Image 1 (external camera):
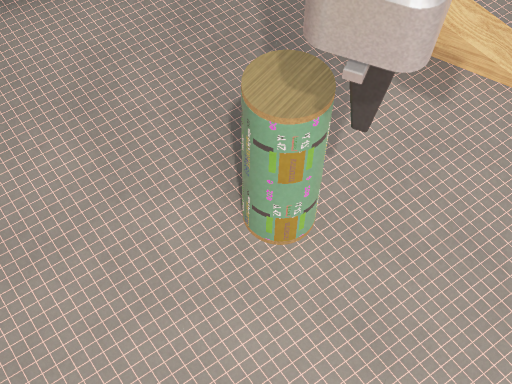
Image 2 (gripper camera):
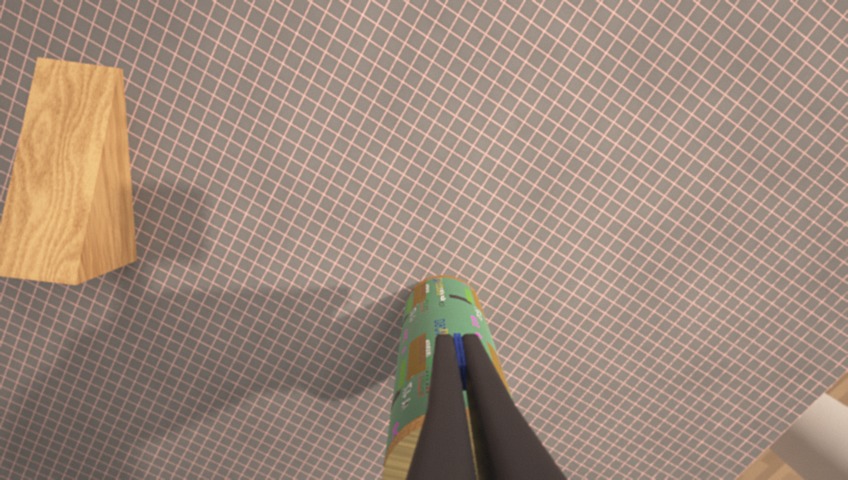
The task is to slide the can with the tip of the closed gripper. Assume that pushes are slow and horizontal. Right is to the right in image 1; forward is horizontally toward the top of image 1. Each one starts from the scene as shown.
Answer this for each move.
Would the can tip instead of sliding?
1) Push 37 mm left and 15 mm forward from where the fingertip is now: Yes
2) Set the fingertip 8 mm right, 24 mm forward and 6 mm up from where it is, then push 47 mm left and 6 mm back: Yes
